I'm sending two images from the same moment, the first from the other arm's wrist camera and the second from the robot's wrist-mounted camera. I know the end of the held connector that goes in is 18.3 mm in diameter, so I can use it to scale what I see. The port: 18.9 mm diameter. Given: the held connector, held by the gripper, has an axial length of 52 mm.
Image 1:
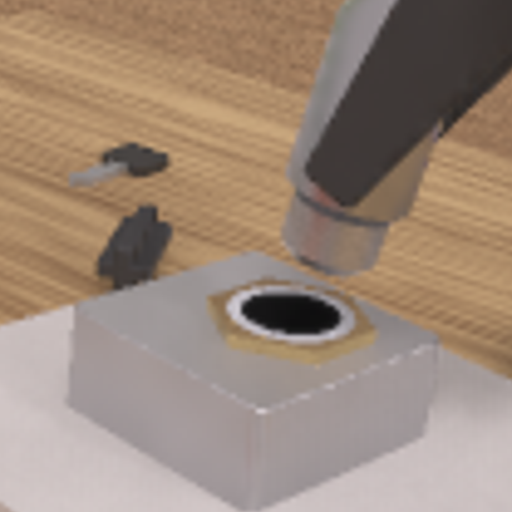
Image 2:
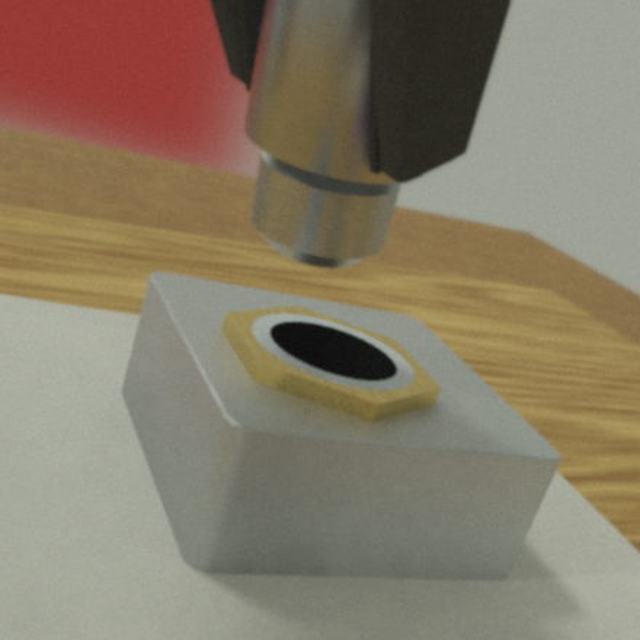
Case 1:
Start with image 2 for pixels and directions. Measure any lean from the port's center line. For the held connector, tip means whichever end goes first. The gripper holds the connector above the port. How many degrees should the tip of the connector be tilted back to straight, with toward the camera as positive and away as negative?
+10°
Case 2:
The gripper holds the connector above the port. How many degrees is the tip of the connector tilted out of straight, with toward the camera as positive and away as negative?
-10°
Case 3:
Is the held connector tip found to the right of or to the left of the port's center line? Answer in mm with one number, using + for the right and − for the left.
-7
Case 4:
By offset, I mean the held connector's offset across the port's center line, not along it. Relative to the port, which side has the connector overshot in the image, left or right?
Left
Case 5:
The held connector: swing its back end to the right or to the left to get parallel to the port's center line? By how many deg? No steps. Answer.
4° right
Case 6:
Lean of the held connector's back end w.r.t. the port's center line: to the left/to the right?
Left
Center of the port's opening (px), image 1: [291, 313]
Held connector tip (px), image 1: [323, 259]
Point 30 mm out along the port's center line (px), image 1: [310, 162]
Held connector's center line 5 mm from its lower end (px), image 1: [332, 235]
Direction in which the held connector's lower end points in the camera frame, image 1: [-0.29, 0.93, 0.23]
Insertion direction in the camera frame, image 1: [-0.10, 0.97, 0.23]
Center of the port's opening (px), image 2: [334, 350]
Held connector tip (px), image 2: [314, 245]
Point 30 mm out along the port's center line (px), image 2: [403, 143]
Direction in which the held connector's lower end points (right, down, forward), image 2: [-0.22, 0.82, 0.53]
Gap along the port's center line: 14 mm
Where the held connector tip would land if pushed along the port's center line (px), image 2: [284, 338]
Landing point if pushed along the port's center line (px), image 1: [314, 329]
